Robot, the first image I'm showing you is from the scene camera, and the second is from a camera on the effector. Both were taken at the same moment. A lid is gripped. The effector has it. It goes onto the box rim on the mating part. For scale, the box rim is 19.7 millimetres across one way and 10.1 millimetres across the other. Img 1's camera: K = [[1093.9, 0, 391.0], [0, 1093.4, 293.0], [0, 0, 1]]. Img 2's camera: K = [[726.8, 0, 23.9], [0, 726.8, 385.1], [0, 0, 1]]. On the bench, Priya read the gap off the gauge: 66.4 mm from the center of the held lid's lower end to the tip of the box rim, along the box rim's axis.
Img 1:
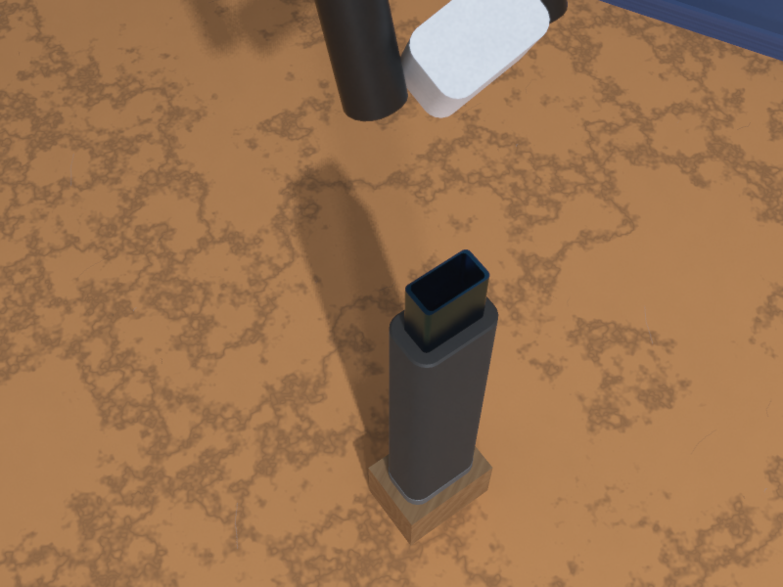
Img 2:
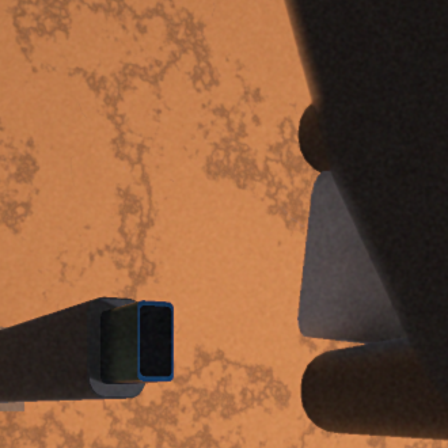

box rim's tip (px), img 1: (447, 281)
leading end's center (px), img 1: (461, 57)
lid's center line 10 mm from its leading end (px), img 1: (471, 44)
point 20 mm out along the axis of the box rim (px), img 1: (451, 237)
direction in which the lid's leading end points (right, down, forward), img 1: [-0.12, 0.03, 0.99]
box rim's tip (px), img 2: (155, 341)
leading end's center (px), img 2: (323, 256)
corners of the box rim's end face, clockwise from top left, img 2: (137, 299), (173, 302), (173, 381), (137, 381)
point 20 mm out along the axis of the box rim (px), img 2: (203, 333)
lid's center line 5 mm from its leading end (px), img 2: (357, 257)
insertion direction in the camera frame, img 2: [-0.35, 0.03, 0.94]
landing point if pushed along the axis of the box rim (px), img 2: (120, 311)
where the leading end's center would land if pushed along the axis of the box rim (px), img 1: (445, 240)
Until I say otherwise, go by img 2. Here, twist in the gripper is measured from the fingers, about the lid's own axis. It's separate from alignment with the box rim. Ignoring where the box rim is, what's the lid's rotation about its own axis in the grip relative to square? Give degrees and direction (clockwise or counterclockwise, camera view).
8° counterclockwise
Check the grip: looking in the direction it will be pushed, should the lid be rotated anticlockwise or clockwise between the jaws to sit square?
It should be rotated clockwise between the jaws.
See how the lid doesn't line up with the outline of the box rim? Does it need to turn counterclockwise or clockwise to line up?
clockwise
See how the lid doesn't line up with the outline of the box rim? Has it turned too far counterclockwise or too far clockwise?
counterclockwise
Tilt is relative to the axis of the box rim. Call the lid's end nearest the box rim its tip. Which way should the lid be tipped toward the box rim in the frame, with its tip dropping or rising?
dropping
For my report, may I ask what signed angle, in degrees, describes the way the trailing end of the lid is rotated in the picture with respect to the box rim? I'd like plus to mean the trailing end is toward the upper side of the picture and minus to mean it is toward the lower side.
-16°
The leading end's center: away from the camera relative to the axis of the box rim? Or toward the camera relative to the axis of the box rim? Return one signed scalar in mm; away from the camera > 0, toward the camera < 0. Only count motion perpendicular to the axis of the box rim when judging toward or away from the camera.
-7.8
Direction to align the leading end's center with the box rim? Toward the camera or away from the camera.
away
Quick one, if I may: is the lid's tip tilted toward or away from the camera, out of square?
Toward
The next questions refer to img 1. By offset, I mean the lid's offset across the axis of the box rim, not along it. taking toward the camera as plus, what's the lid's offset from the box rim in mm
-11.7 mm
